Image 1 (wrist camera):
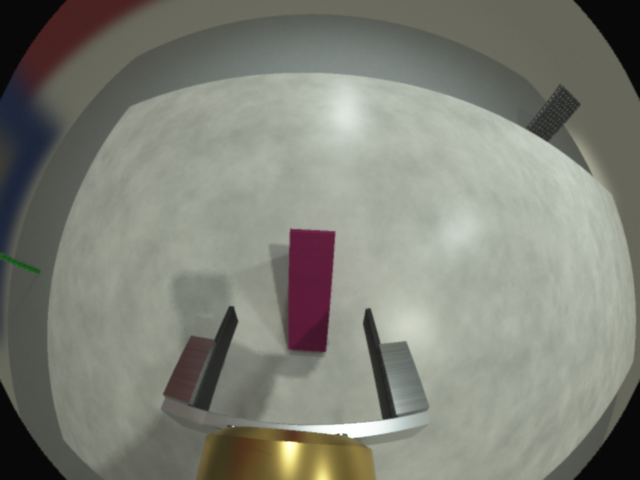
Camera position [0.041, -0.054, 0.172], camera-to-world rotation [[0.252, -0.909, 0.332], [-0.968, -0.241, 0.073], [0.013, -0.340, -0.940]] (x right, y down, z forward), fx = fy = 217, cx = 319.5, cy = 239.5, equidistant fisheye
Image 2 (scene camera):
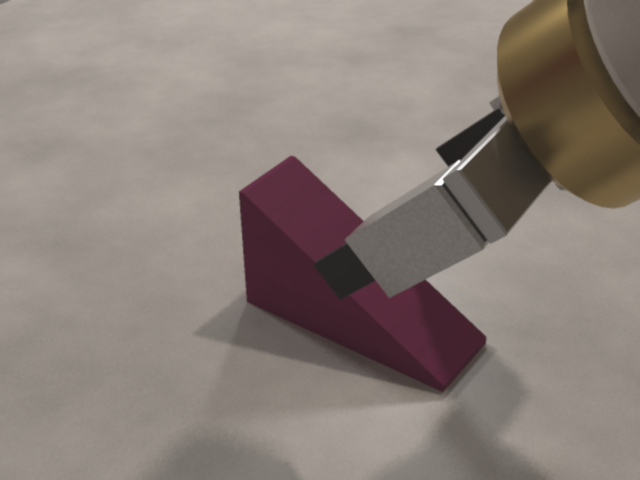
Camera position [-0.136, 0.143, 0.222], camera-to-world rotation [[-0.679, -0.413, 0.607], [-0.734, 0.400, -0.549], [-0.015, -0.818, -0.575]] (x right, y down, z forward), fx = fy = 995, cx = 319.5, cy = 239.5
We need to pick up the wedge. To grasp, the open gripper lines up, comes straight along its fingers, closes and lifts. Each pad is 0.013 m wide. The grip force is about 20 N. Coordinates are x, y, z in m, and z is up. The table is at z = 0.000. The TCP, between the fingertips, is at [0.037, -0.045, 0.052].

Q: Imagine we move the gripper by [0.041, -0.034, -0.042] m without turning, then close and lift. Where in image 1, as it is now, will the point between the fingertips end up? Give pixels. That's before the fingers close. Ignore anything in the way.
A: [359, 275]

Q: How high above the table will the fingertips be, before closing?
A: 0.010 m

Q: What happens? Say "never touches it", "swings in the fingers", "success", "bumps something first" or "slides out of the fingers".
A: bumps something first
